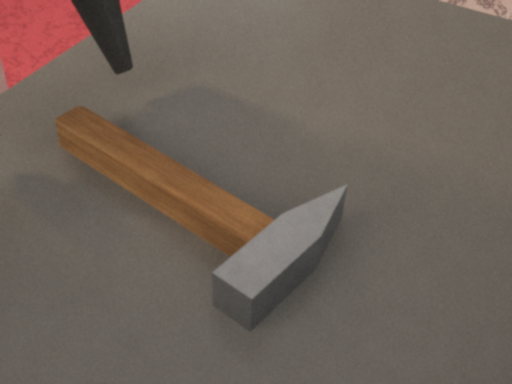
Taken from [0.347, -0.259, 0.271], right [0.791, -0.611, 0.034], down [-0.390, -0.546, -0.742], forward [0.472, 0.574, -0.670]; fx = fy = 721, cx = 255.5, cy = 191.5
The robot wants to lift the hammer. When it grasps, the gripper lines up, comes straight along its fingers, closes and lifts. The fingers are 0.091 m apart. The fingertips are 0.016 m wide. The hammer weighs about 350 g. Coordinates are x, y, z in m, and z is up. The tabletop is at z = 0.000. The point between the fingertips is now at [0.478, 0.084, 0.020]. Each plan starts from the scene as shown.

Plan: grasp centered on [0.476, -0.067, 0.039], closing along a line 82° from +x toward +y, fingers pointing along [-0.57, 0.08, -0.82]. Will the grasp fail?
Yes.

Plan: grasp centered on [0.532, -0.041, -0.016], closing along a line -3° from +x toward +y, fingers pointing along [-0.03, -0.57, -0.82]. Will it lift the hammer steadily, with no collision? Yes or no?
No

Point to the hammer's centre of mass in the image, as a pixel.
[267, 249]
